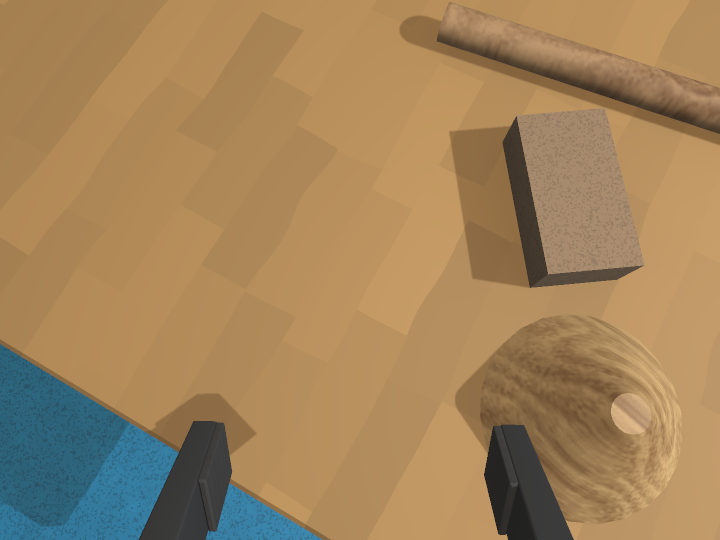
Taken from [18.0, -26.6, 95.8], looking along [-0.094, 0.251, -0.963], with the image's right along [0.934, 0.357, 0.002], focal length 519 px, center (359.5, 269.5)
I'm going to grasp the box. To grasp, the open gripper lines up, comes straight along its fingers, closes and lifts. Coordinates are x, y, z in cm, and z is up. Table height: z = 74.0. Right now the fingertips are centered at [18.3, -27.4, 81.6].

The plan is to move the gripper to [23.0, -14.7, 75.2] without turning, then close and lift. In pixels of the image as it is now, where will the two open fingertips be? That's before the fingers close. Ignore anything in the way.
[486, 187] and [642, 189]

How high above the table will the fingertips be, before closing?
1.2 cm

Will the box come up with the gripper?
Yes.

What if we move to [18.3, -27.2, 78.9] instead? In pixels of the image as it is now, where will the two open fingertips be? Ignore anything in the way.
[252, 435] and [469, 437]

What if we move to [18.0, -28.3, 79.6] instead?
[221, 466] and [451, 469]

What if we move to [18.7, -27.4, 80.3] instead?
[250, 448] and [488, 451]
